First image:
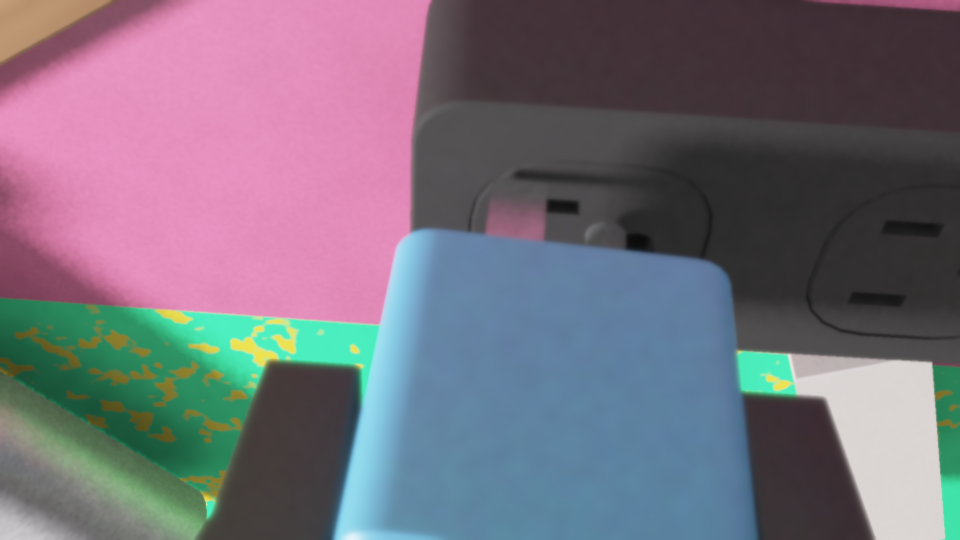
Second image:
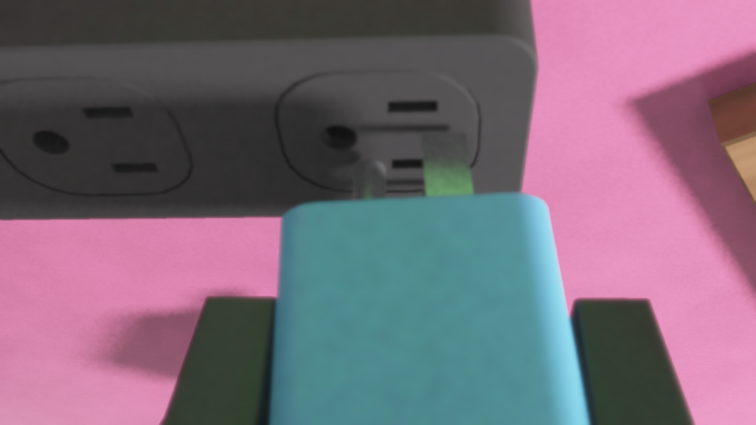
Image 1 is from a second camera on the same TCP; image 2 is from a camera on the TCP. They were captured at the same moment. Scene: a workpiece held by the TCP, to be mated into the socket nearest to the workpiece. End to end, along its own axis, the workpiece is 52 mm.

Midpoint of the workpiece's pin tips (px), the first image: (557, 227)
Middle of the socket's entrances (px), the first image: (586, 246)
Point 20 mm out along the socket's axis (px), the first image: (593, 373)
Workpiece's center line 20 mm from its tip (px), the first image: (549, 356)
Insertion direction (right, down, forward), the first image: [0.03, -0.72, 0.69]
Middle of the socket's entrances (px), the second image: (378, 137)
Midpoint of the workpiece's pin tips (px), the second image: (408, 165)
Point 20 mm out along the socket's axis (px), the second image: (374, 251)
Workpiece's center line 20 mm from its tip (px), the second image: (415, 279)
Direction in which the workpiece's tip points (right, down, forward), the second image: [-0.03, -0.81, 0.59]
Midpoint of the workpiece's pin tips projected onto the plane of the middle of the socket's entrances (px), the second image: (408, 156)
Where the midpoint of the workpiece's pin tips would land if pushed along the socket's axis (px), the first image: (556, 217)

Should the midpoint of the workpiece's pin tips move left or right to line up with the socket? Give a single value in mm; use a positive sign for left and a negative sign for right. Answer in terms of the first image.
-3.5

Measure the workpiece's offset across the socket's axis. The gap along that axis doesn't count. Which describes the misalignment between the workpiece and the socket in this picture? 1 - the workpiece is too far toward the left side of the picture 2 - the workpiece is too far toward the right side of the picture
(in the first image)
1

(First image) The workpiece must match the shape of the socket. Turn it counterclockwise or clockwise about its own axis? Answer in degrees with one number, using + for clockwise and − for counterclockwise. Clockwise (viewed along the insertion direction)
-0.8

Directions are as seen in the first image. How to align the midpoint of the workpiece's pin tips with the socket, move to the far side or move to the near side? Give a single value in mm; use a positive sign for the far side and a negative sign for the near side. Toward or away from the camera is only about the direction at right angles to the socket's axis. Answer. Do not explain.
5.1

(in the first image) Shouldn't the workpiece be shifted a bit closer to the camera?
No
